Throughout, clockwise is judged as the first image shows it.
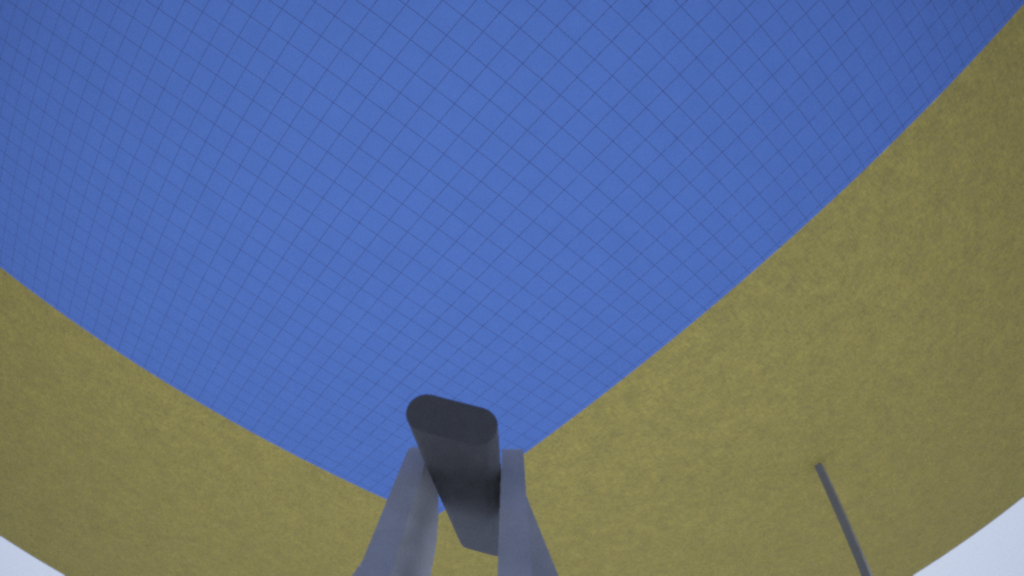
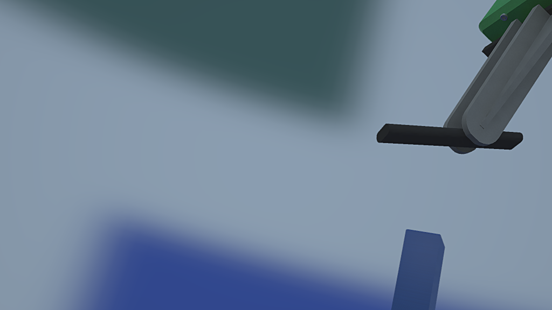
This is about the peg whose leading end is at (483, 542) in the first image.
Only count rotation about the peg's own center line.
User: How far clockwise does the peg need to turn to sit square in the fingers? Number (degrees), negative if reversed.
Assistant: -15.2
